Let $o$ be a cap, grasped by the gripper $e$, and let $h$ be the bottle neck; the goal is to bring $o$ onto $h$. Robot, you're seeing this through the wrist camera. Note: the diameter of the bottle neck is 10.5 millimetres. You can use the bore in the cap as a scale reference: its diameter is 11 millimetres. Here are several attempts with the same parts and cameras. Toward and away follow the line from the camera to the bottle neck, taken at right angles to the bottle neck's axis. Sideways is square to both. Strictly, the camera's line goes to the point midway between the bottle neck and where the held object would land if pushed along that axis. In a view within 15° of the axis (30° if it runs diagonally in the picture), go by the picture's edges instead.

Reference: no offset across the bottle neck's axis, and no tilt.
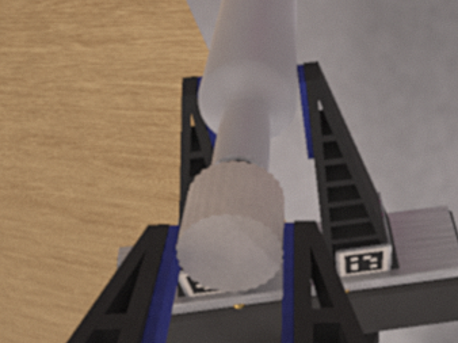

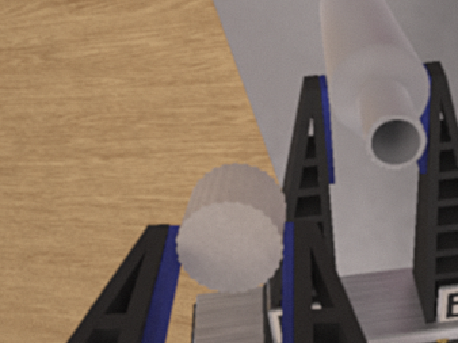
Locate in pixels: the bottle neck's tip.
(395, 142)
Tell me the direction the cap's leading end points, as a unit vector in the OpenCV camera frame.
[-0.02, -0.34, 0.94]

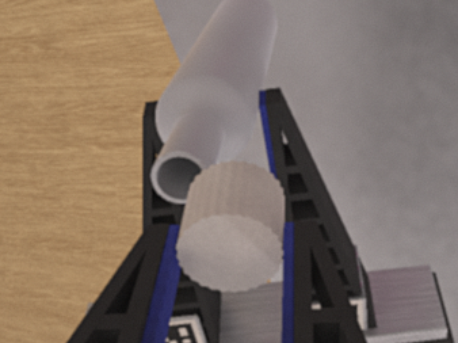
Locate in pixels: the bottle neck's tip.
(180, 178)
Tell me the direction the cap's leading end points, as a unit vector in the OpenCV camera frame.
[-0.04, -0.52, 0.86]

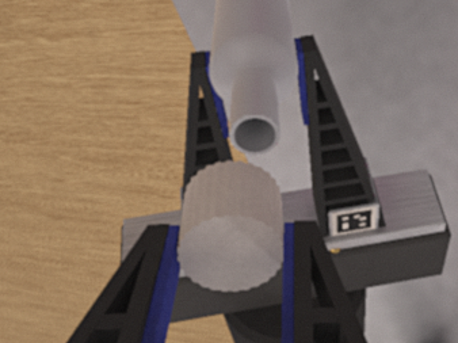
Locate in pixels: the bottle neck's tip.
(254, 135)
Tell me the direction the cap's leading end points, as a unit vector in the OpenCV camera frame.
[-0.10, -0.53, 0.84]

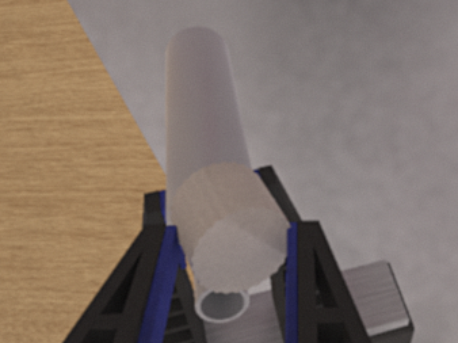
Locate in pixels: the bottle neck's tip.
(222, 304)
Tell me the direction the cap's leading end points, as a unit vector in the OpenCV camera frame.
[-0.43, -0.44, 0.79]

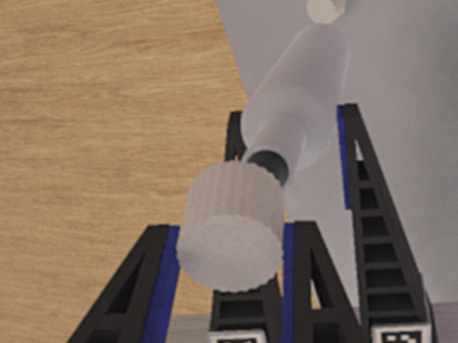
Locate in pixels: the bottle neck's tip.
(266, 171)
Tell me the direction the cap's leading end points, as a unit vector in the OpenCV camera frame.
[-0.04, -0.52, 0.86]

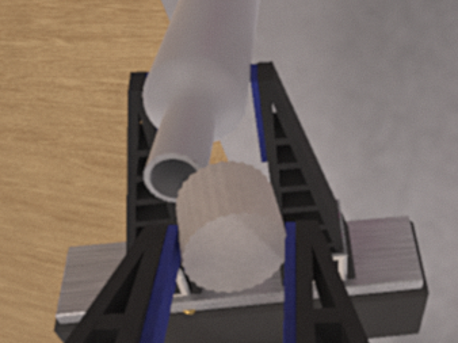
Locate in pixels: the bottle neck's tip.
(174, 179)
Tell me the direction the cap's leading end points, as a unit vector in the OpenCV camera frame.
[-0.25, -0.50, 0.83]

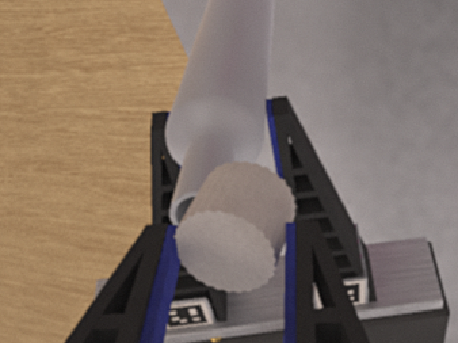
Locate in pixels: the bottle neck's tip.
(198, 215)
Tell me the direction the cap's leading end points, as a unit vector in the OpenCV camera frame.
[0.20, -0.48, 0.86]
